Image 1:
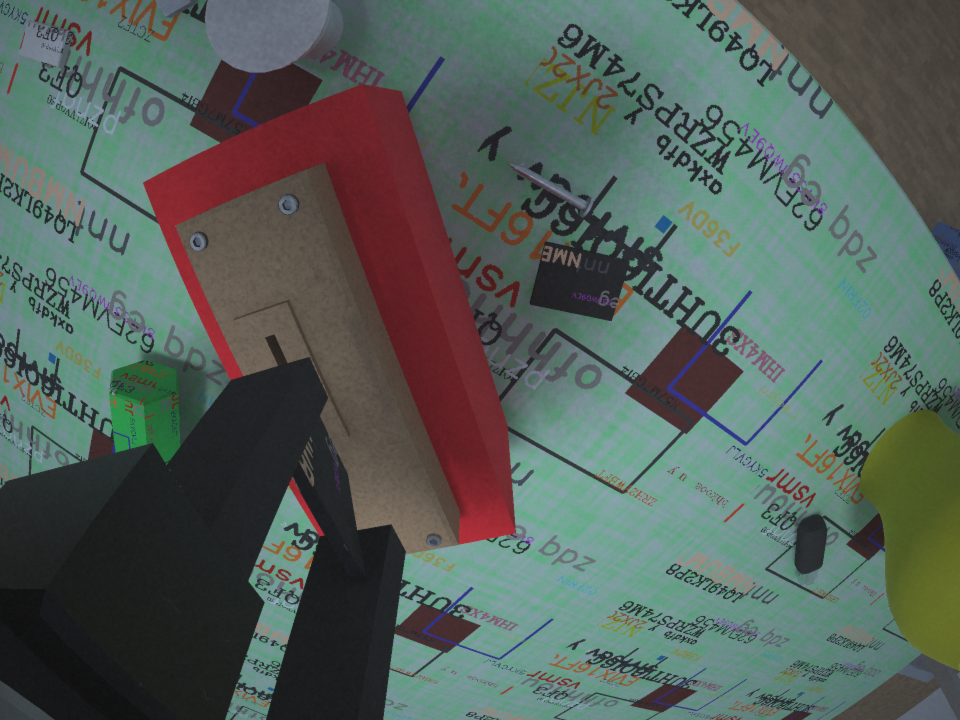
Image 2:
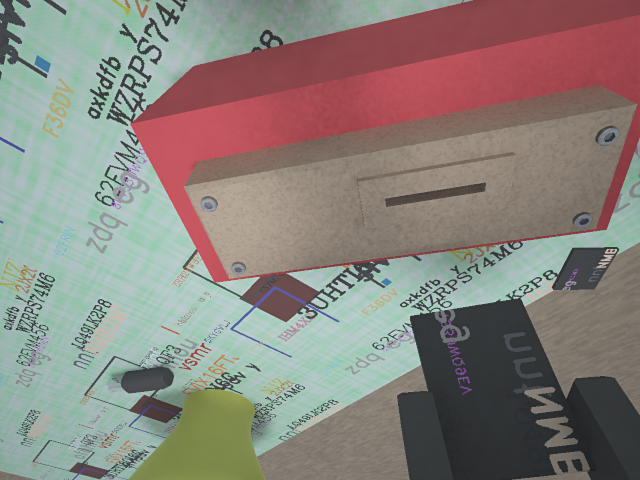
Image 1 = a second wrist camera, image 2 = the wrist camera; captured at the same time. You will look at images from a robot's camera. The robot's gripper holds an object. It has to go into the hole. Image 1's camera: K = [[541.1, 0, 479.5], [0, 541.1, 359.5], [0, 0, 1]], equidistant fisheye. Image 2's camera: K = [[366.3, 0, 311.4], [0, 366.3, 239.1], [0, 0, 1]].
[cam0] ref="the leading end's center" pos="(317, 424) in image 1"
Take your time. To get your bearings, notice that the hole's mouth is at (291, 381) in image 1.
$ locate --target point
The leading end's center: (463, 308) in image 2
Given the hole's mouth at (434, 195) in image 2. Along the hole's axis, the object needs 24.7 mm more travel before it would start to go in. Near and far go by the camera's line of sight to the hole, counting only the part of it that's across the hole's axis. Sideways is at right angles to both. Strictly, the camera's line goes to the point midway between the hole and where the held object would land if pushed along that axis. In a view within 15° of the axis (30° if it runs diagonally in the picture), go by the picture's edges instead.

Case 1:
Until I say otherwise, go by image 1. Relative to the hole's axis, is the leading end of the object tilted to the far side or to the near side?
far side
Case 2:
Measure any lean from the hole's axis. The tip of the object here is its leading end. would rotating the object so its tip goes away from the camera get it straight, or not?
no
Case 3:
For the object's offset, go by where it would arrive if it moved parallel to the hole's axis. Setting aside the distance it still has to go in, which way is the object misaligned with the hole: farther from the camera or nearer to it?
Nearer
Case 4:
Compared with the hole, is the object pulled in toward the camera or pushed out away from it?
Pulled in
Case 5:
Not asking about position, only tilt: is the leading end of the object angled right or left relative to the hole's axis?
left
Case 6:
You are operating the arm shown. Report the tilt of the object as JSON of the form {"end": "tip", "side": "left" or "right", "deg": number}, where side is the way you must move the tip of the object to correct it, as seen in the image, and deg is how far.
{"end": "tip", "side": "right", "deg": 9}
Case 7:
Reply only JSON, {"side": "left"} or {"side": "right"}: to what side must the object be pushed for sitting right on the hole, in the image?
{"side": "left"}
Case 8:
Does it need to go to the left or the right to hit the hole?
left
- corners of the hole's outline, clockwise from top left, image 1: (264, 337), (274, 334), (316, 423), (307, 425)
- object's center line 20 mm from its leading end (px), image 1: (320, 476)
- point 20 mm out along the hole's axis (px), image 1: (262, 429)
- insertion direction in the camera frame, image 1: [0.00, -0.45, 0.89]
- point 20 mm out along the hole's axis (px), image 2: (456, 245)
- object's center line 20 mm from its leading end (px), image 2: (496, 404)
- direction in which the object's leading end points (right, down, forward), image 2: [-0.09, -0.83, 0.55]
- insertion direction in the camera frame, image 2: [0.03, -0.63, 0.78]
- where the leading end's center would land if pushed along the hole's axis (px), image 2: (437, 239)
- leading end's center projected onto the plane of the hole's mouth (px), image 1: (345, 363)
